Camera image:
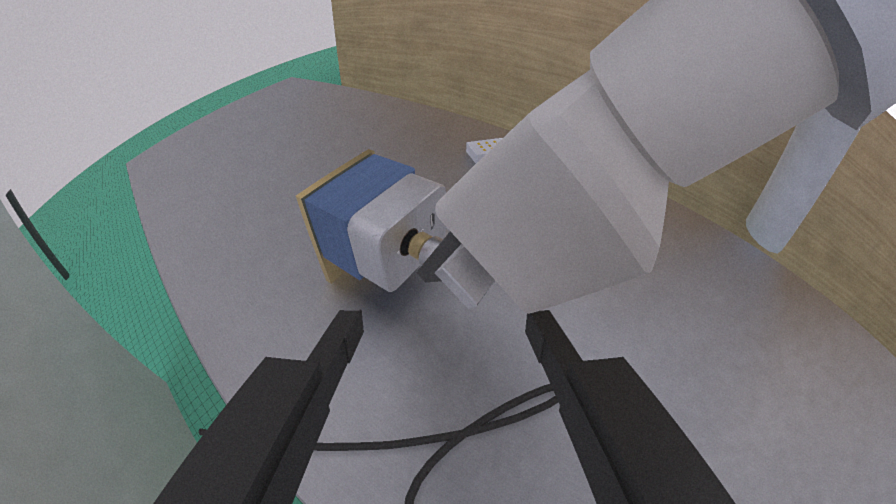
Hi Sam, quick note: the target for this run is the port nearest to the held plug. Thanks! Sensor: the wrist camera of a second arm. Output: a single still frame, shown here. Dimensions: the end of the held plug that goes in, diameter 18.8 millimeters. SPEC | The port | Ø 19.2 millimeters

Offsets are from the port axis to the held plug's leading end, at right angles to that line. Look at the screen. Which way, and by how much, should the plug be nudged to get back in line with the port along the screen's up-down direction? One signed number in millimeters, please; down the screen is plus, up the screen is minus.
+1.6 mm

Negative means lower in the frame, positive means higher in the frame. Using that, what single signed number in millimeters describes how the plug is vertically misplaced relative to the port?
+1.6 mm

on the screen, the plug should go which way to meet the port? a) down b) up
a

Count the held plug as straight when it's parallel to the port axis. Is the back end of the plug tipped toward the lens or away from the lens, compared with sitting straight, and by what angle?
Toward the lens, 6°

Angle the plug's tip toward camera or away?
toward
